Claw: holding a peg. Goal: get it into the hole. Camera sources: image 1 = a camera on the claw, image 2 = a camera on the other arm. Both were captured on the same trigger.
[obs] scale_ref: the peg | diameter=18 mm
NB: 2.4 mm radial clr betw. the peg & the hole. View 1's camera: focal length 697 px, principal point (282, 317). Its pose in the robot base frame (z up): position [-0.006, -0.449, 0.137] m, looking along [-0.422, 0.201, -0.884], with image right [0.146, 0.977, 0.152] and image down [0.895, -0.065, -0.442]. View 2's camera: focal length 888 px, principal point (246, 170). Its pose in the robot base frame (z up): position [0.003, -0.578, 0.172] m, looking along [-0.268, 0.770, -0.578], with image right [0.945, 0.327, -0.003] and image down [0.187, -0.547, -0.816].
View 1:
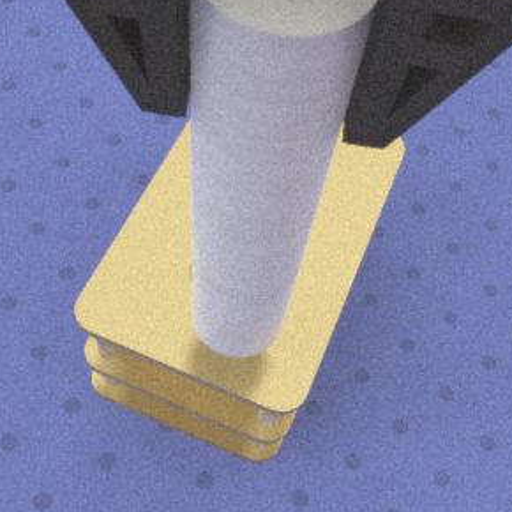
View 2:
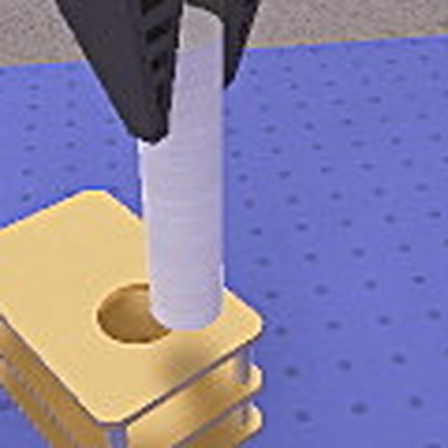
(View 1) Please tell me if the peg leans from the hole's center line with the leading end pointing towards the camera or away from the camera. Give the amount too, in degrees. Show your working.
If it were straight, the peg would be seen about 27° from end-on
It's seen about 25° from end-on
Its tail end leans 27 - 25 = 2° towards the camera, so its leading end points away from the camera
=> away, 2 degrees

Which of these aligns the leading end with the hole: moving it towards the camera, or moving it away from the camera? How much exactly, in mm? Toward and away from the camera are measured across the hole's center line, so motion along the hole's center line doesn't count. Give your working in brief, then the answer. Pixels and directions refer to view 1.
View 1: leading end at (238, 313), hole at (242, 273)
View 2: leading end at (187, 303), hole at (140, 312)
Let g be the gap along the axis, d the offset away from view 1's camera, and s the offset to the right in view 1
s ≈ 0.9 mm
In view 1 it looks -7.8 mm out along the axis: 0.51 g + 0.86 d - 0.01 s = -7.8
In view 2 it looks 0.7 mm out along the axis: 0.72 g + 0.5 d + 0.48 s = 0.7
Solving: g = 11.3 mm, d = -15.8 mm
=> away, 15.8 mm

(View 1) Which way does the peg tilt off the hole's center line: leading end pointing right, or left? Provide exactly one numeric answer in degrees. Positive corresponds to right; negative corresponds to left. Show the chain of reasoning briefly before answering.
Leading end at (238, 313)
50 mm back along its center line: (261, 152)
If it were straight, that would be at (275, 142)
The difference has a component of 12.0 px left
At about 7.77 px/mm, that's 12.0 / 7.77 = 1.5 mm
Its tail end leans asin(1.5 / 50) = 2° that way, so its leading end points right
=> 2

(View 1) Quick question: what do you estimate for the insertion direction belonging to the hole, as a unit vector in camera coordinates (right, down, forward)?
[-0.15, 0.44, 0.88]

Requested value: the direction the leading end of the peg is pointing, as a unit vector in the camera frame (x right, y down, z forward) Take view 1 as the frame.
[-0.12, 0.41, 0.90]

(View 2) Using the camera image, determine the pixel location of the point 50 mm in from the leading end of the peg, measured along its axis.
(180, 142)

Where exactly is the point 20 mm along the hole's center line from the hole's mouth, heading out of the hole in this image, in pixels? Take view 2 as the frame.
(134, 254)

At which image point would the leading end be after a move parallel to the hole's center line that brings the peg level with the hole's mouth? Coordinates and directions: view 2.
(188, 336)

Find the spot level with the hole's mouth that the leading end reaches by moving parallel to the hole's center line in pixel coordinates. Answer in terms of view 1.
(233, 338)

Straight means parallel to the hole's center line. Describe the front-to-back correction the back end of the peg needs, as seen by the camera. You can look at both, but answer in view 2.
Leaning away from the camera

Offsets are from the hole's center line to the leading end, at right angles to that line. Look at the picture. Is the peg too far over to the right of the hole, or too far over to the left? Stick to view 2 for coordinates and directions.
right

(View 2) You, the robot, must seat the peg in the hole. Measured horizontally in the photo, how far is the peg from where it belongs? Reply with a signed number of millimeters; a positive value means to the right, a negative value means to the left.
+12.0 mm

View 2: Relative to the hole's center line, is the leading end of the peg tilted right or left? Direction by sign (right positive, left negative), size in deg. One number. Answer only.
-1

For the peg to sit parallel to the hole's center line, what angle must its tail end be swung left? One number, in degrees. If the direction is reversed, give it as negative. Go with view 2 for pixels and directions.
1

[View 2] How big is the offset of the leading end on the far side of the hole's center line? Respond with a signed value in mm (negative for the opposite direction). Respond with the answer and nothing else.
-10.3
